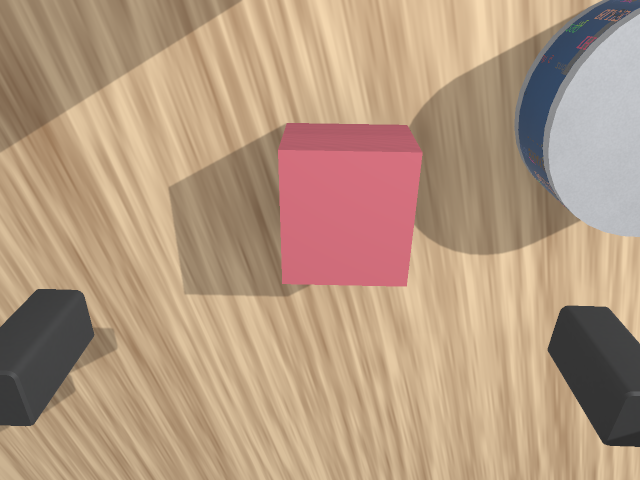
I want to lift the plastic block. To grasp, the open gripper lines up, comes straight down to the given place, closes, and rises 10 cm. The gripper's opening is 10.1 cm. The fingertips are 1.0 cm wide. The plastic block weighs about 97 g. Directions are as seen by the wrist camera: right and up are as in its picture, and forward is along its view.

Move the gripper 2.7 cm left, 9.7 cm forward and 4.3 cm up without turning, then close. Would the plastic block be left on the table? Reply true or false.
true

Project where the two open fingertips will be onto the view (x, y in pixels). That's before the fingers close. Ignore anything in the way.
[138, 176] and [375, 183]
